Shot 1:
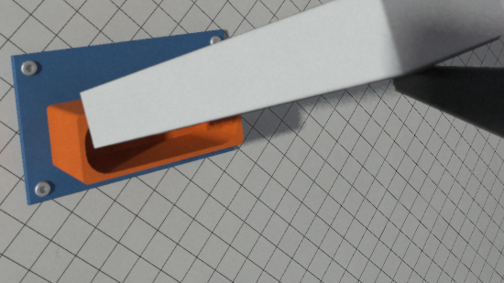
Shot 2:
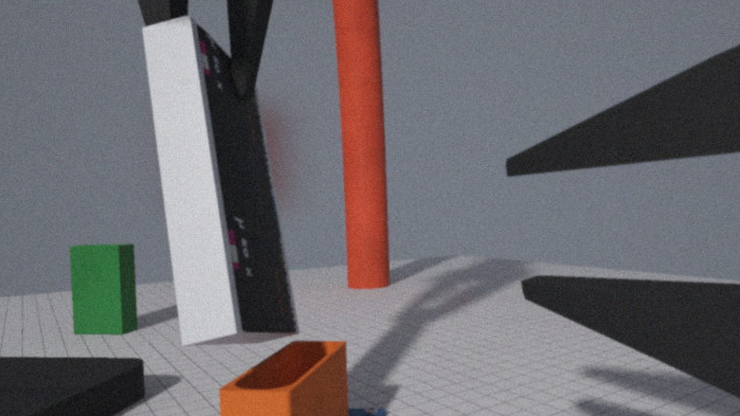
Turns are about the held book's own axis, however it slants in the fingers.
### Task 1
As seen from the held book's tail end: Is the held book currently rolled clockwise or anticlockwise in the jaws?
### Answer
clockwise
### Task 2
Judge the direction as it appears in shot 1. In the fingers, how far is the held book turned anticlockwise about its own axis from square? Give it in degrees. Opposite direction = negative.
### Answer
-3
